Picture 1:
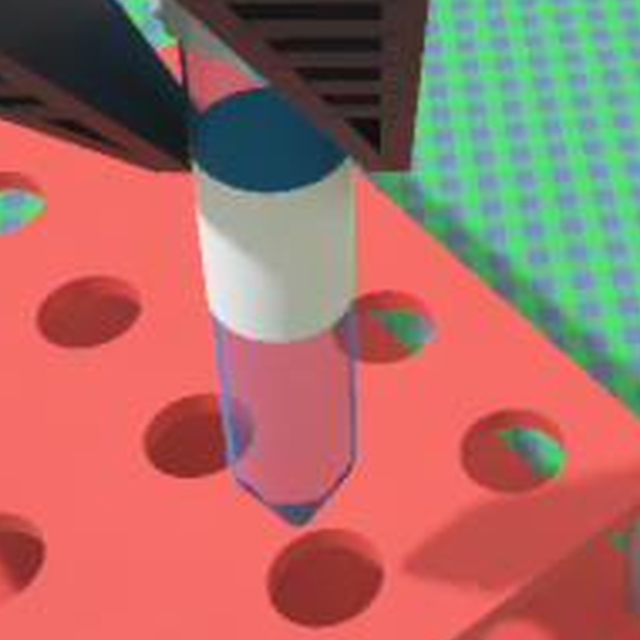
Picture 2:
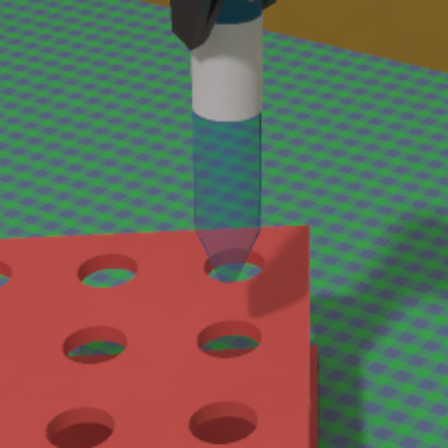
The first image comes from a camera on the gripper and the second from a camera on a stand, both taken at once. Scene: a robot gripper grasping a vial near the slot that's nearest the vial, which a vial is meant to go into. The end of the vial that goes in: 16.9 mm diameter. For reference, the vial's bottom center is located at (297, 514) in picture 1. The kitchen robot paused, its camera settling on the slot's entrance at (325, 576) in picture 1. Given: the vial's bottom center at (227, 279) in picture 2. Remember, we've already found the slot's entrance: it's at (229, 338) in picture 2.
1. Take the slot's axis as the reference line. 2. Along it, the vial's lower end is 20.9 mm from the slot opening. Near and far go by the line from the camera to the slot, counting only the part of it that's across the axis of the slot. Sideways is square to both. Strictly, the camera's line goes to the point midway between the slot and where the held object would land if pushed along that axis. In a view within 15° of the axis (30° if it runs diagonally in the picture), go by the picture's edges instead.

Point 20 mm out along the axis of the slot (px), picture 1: (309, 499)
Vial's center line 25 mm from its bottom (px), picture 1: (290, 407)
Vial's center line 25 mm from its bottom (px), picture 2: (227, 193)
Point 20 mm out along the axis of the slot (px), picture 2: (222, 276)
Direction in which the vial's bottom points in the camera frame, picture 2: [-0.03, 0.80, 0.60]
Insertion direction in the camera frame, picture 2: [0.05, 0.77, 0.64]
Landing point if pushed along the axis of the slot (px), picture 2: (234, 344)
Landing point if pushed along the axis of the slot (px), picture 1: (315, 594)
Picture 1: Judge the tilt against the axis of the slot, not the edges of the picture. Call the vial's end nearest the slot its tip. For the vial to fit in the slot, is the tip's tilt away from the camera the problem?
Yes
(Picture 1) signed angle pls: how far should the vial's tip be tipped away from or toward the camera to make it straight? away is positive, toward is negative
-3.1°
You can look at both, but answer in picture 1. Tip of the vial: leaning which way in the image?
Left
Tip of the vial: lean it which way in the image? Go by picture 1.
Right
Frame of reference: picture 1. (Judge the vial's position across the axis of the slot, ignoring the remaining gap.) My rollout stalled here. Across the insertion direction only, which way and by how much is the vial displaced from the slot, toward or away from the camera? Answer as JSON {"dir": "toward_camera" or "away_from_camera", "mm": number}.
{"dir": "toward_camera", "mm": 3}
